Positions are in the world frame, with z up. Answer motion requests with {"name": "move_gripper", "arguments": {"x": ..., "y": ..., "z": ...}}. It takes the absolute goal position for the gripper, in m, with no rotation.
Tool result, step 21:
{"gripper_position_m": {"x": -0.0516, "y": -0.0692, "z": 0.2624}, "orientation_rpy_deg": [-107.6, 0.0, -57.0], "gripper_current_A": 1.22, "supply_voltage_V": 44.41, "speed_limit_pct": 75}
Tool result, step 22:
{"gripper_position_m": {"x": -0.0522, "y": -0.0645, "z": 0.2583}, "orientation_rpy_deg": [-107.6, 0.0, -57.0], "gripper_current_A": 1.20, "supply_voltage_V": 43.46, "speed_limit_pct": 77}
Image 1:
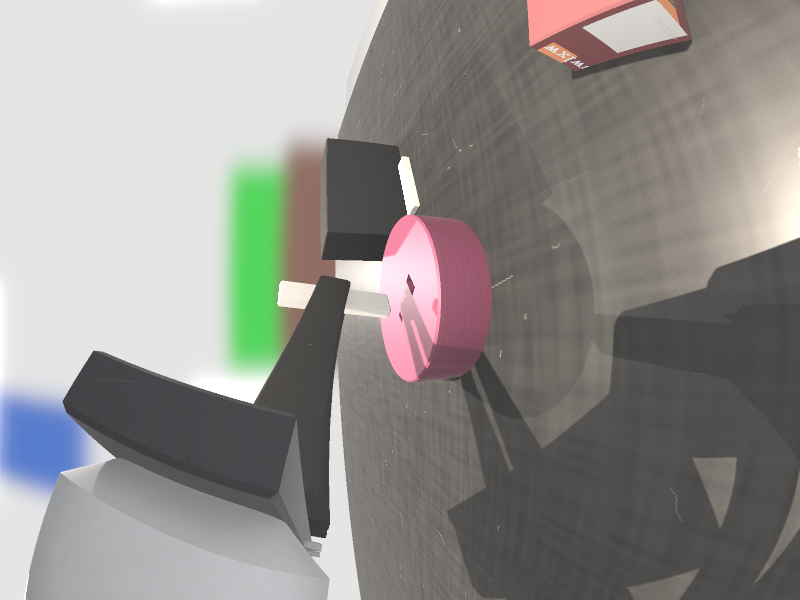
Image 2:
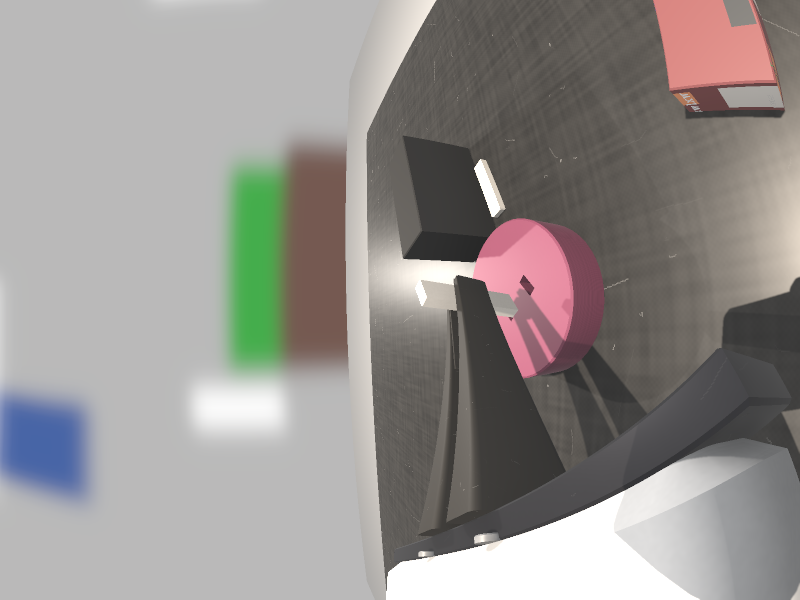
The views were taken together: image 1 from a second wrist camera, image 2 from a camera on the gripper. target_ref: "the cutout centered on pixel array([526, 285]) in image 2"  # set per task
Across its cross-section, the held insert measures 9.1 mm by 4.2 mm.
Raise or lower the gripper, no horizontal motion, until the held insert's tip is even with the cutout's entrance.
{"name": "move_gripper", "arguments": {"x": -0.0522, "y": -0.0645, "z": 0.2481}}

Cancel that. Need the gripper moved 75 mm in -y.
{"name": "move_gripper", "arguments": {"x": -0.0522, "y": -0.1395, "z": 0.2583}}
